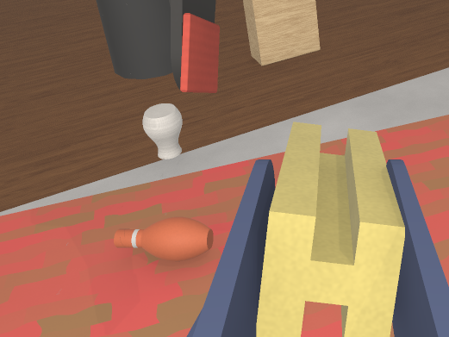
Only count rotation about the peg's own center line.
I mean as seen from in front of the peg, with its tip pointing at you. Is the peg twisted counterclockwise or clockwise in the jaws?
counterclockwise
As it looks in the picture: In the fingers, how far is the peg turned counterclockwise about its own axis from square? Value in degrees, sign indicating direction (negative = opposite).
-7
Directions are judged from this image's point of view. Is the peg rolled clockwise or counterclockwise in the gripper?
clockwise
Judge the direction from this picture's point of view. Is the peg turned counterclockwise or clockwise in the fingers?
clockwise
